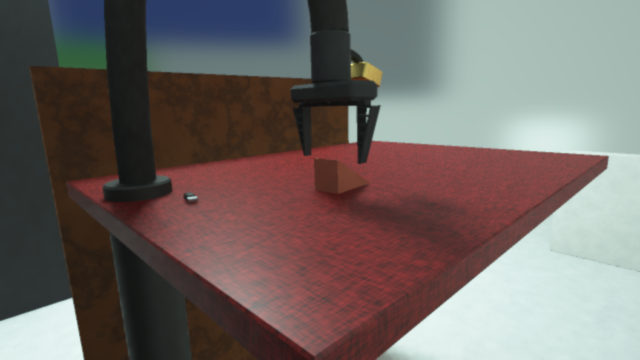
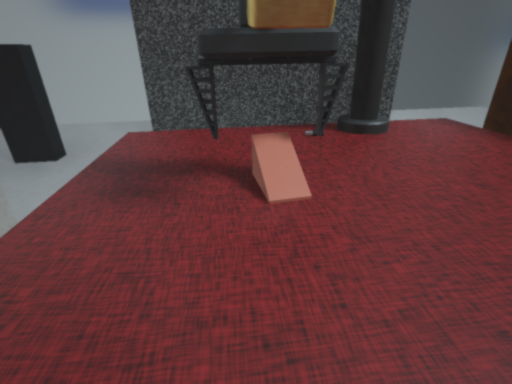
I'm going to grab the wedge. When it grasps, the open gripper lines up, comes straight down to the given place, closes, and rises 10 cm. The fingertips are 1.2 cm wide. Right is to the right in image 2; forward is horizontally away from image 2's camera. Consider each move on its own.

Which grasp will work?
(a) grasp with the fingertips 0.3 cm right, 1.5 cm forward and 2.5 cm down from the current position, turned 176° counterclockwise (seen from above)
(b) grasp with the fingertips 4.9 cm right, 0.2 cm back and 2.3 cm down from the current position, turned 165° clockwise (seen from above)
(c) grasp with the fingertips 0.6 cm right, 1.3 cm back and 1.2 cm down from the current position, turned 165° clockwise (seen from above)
(c)

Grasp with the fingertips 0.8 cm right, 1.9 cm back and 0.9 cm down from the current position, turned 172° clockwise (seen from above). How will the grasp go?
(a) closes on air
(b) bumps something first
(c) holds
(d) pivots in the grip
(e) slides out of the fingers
a

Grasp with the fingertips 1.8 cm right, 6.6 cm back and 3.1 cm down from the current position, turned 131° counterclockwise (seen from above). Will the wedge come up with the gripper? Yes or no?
No
